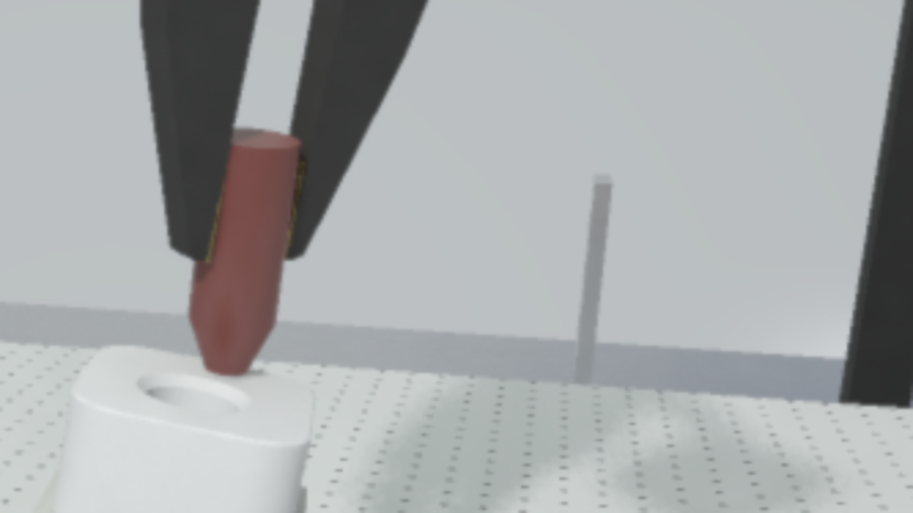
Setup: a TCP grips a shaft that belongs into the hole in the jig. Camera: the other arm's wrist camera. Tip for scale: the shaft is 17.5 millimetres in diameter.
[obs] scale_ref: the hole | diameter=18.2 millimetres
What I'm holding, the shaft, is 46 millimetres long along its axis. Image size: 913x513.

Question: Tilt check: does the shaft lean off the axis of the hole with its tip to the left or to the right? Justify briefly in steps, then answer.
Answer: Tip at (226, 368)
30 mm back along its center line: (243, 221)
If it were straight, that would be at (255, 220)
The difference has a component of 11.9 px to the left
At about 5.22 px/mm, that's 11.9 / 5.22 = 2.3 mm
Its back end leans asin(2.3 / 30) = 4° that way, so its tip points to the right
=> Right
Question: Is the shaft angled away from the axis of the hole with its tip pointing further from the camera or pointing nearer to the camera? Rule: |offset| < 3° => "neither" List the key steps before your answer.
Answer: If it were straight, the shaft would be seen about 75° from end-on
It's seen about 70° from end-on
Its back end leans 75 - 70 = 5° nearer to the camera, so its tip points further from the camera
=> Further
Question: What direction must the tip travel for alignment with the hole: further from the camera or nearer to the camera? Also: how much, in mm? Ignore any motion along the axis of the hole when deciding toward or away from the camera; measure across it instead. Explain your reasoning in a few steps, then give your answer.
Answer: Tip at (226, 368), hole at (194, 392)
Gap along the axis ≈ 0.6 mm
Pushed straight in, it lands at (225, 371)
Its miss has a component of 26.5 px further from the camera
Scale that way ≈ 1.42 px/mm
Offset = 26.5 / 1.42 = 18.7 mm
=> Nearer, 18.7 mm
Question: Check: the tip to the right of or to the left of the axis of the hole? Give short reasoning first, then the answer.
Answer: Tip at (226, 368), hole at (194, 392)
Gap along the axis ≈ 0.6 mm
Pushed straight in, it lands at (225, 371)
Its miss has a component of 26.3 px to the right
Scale that way ≈ 5.17 px/mm
Offset = 26.3 / 5.17 = 5.1 mm
=> Right
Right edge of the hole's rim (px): (242, 401)
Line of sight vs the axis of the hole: 74°
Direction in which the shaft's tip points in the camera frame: [-0.08, 0.91, 0.41]
